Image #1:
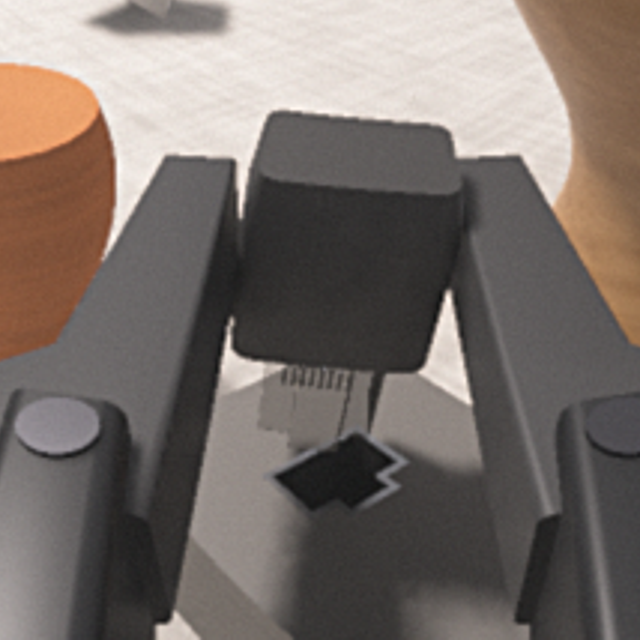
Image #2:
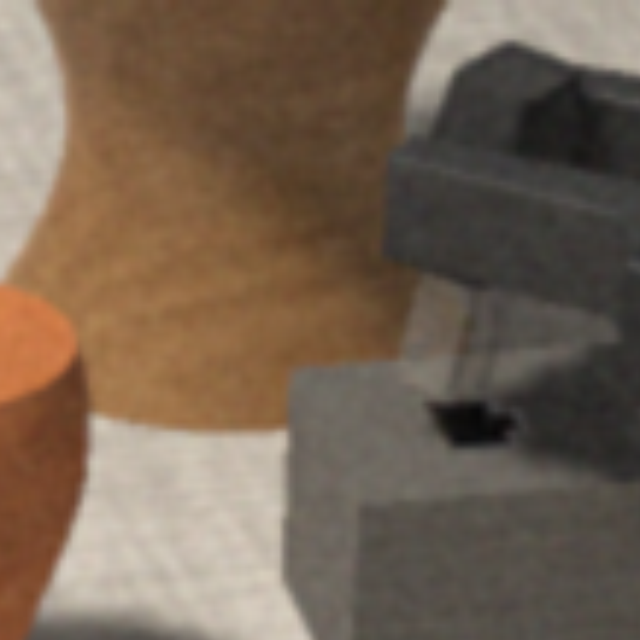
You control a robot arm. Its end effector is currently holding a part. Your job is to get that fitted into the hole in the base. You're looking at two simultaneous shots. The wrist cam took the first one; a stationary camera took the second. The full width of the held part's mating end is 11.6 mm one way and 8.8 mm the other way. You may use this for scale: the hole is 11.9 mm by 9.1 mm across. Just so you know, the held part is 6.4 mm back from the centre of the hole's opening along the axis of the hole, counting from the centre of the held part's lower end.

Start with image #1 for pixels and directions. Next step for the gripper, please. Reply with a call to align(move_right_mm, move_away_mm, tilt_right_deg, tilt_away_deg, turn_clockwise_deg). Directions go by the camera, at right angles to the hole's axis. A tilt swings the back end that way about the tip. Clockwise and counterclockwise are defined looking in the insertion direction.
align(2.3, -3.5, -6, 8, -40)
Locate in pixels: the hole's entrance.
(335, 470)
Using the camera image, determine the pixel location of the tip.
(313, 412)
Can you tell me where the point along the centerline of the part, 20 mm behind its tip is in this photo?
(335, 296)
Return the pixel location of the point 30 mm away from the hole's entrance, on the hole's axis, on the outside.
(335, 267)
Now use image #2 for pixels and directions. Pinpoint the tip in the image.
(439, 376)
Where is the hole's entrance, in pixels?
(470, 424)
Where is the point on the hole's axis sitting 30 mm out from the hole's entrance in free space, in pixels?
(486, 187)
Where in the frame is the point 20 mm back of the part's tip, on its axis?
(480, 218)
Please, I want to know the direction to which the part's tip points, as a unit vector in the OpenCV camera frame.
[-0.17, 0.78, 0.60]
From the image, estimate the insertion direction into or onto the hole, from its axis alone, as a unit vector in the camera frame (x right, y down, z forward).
[0.01, 0.78, 0.63]
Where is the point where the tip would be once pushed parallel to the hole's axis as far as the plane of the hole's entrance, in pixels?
(436, 426)
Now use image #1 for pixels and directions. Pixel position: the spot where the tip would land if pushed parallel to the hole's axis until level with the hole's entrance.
(314, 448)
